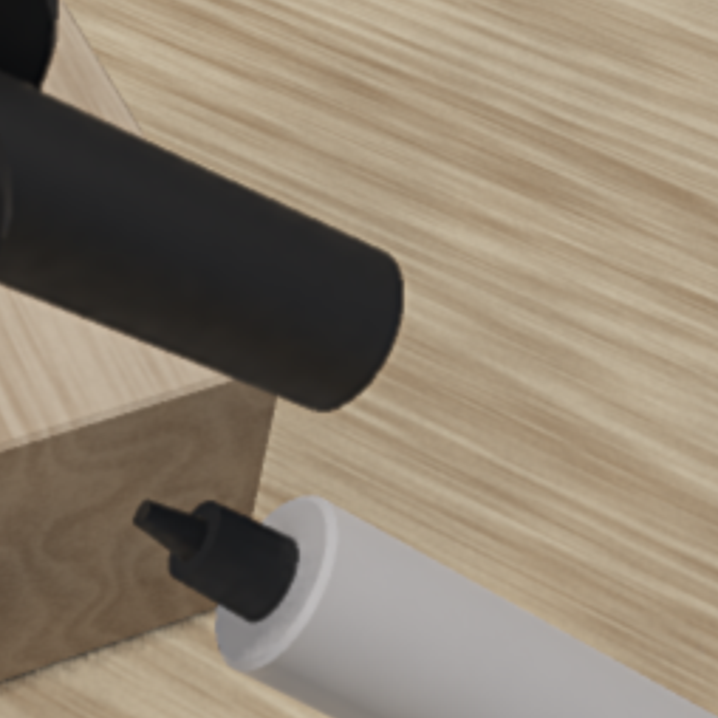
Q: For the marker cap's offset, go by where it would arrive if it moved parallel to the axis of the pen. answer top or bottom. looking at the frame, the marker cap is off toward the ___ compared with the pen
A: top
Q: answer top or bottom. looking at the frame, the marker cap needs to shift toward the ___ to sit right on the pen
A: bottom
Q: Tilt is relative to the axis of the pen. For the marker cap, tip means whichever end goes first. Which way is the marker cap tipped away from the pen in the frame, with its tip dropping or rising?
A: rising
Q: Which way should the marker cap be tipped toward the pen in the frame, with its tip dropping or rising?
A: dropping
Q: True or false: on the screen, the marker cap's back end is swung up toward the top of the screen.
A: False
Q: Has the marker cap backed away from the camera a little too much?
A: No
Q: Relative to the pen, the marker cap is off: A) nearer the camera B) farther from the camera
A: A
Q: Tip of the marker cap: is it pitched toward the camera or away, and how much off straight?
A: Away, 6°
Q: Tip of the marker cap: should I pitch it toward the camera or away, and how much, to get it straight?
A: Toward, 6°
